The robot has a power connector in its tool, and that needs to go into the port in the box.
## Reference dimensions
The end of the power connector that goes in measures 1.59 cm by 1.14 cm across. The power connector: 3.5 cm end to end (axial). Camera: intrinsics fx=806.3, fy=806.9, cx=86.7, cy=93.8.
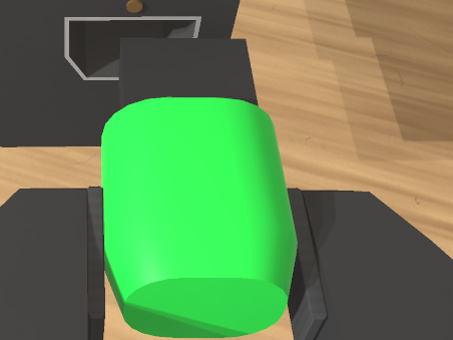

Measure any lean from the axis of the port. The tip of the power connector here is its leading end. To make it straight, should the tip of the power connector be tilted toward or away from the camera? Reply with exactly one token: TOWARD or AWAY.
TOWARD

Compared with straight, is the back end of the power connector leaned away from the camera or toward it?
Toward the camera

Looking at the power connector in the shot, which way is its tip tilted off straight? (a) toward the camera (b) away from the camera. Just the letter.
b

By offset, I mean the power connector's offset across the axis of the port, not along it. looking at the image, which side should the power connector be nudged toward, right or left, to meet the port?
left

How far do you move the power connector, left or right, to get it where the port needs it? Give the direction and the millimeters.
6.2 mm left

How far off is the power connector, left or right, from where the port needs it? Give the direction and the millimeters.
6.2 mm right

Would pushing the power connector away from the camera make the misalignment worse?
Yes

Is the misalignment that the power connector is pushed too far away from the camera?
Yes

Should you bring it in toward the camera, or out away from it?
In toward the camera
